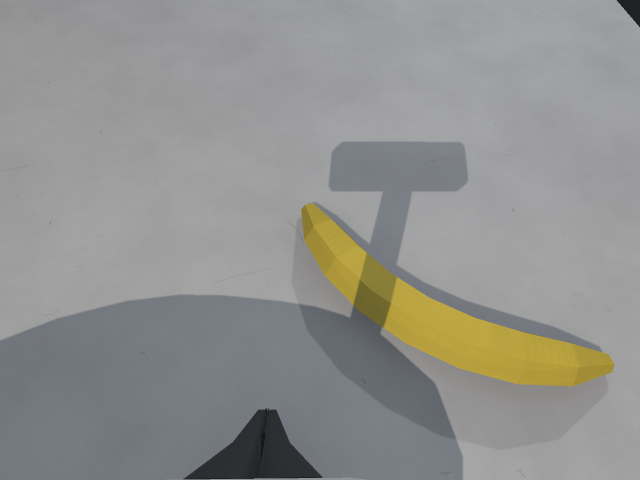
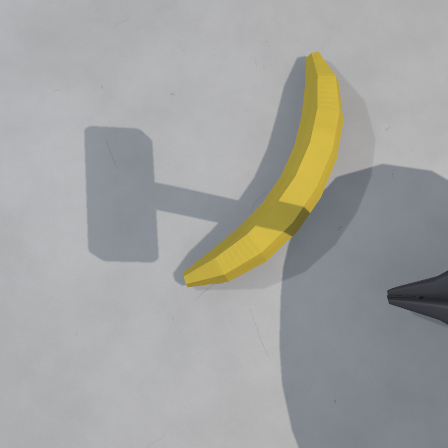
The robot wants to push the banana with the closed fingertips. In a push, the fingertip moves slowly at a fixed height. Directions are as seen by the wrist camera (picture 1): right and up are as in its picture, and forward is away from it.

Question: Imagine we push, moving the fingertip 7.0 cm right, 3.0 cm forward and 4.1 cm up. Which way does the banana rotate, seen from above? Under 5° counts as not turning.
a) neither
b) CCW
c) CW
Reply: a

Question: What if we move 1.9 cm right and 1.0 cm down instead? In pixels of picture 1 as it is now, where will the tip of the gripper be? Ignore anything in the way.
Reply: [314, 450]
